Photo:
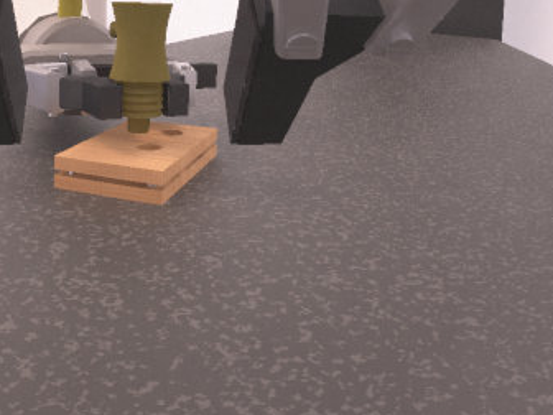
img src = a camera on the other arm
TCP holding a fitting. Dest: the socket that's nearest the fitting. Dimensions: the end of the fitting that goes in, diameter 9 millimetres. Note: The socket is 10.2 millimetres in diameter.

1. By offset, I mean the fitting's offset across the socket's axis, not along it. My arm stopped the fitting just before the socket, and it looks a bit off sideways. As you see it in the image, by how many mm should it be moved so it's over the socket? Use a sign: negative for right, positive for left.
-4.5 mm
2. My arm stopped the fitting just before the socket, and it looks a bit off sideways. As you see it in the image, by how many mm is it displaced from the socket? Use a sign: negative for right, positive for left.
+4.5 mm
